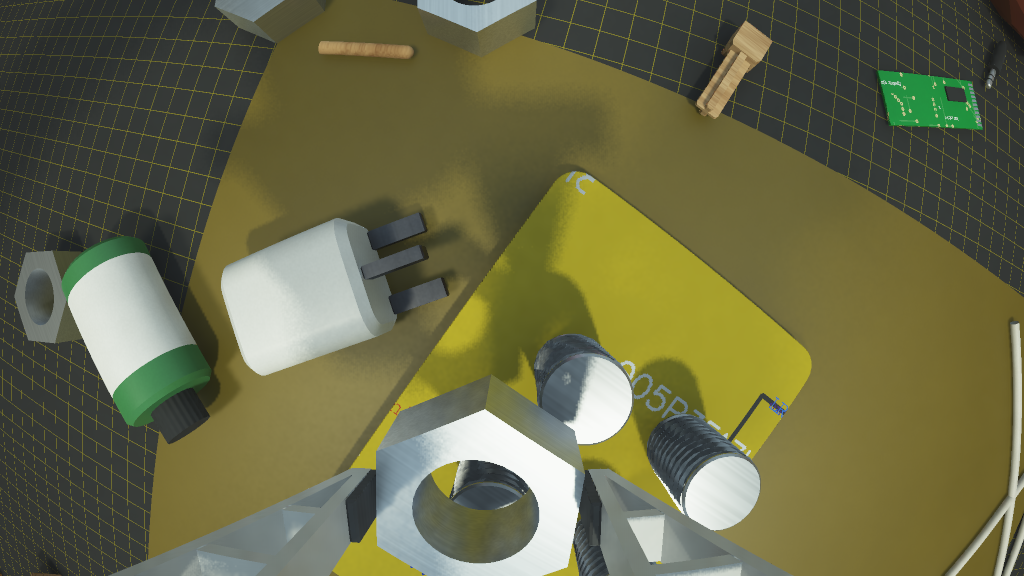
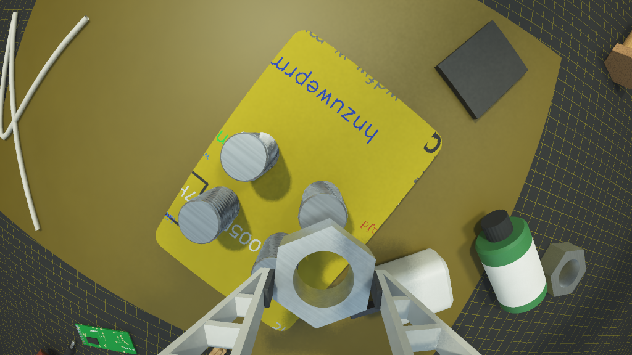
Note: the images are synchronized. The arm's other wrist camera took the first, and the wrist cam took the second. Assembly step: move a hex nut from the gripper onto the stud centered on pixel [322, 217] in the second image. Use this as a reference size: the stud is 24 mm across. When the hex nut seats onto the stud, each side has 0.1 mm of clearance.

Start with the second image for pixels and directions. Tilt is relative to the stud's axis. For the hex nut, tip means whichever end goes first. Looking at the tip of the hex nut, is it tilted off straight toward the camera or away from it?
Away
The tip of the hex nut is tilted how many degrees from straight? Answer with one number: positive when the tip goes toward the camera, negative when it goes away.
-7°
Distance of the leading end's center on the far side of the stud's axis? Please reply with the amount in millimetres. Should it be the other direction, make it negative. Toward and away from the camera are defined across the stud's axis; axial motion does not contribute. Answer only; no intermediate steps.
20.0
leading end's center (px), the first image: [482, 465]
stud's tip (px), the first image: [489, 523]
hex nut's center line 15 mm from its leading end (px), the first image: [477, 500]
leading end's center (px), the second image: [322, 265]
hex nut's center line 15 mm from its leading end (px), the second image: [323, 275]
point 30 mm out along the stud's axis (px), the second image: [323, 238]
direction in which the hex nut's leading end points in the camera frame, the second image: [0.00, -0.03, 1.00]
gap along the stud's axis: 9.4 mm
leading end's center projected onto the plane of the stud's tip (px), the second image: [322, 257]
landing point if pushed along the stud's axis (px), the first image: [485, 451]
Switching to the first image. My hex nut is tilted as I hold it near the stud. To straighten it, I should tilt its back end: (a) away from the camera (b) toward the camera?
b
